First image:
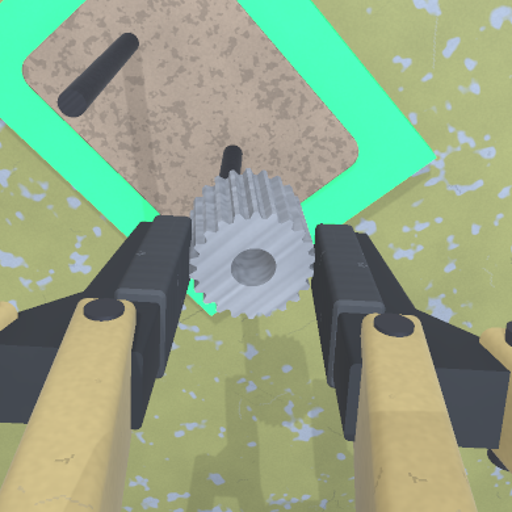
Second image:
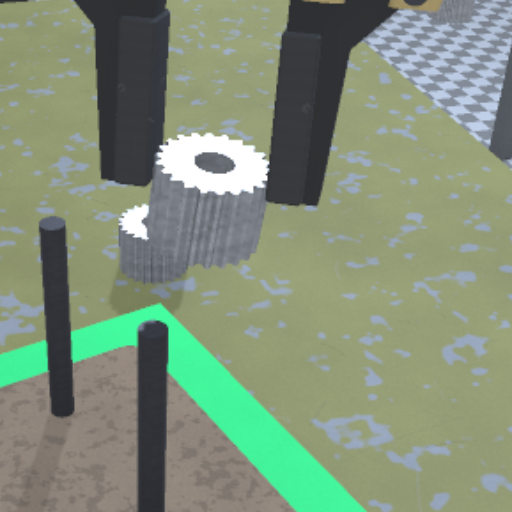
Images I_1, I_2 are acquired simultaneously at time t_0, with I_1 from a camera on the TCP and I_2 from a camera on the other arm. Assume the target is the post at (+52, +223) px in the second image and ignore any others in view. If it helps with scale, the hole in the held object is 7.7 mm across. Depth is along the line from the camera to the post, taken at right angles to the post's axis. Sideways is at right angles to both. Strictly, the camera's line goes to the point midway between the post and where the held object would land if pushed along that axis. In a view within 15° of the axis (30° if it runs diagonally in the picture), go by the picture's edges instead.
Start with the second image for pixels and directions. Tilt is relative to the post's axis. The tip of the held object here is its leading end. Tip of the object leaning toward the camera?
No

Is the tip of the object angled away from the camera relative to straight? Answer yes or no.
yes

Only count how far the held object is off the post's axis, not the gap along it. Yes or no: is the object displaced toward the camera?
Yes

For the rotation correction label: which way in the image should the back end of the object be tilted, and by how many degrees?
Left, 6°

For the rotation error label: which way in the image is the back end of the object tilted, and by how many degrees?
Right, 6°

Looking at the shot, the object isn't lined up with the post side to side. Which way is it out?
Right

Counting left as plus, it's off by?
-31 mm

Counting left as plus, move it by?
31 mm
